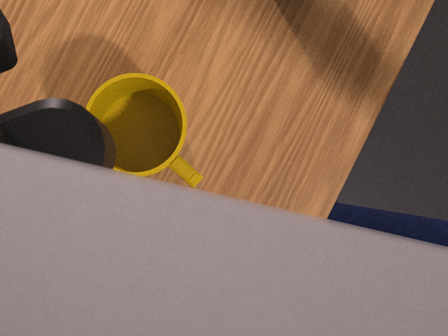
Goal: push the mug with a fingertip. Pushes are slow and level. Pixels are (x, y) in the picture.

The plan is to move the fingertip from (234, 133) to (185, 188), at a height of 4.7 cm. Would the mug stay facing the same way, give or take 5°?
No
